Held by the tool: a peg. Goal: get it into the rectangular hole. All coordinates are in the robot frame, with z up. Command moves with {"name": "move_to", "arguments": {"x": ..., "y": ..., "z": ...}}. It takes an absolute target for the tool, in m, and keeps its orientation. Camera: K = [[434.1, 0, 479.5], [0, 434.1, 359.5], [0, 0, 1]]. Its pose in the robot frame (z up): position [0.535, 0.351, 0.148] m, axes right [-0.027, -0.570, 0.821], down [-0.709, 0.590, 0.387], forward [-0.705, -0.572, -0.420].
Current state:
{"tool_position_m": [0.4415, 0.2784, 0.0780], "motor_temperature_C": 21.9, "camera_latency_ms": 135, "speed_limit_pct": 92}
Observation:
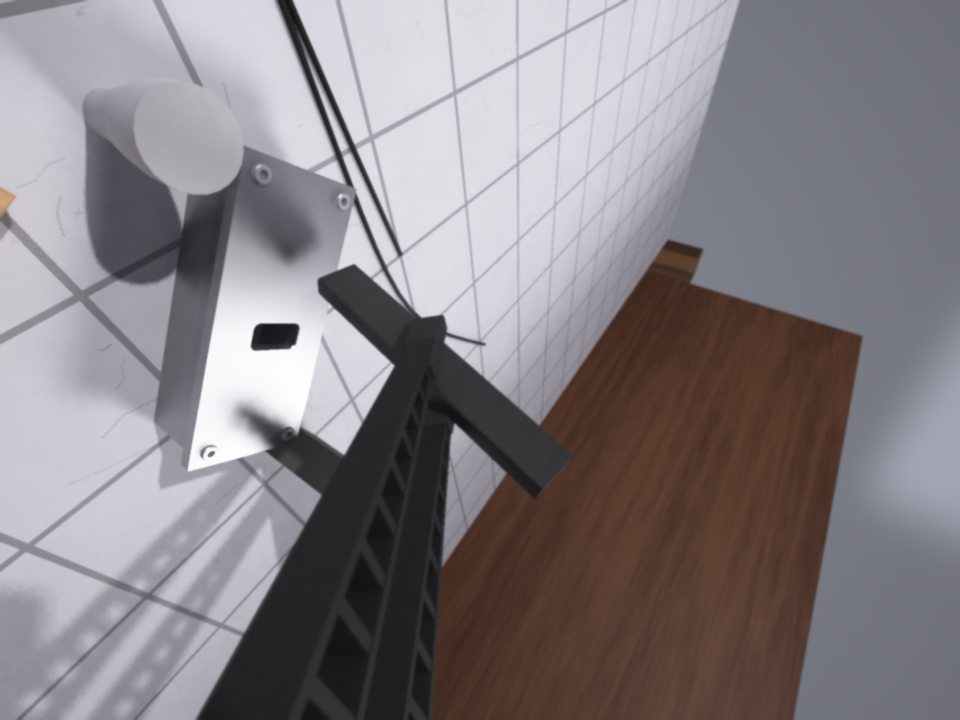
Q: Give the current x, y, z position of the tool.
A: [0.4415, 0.2784, 0.0780]
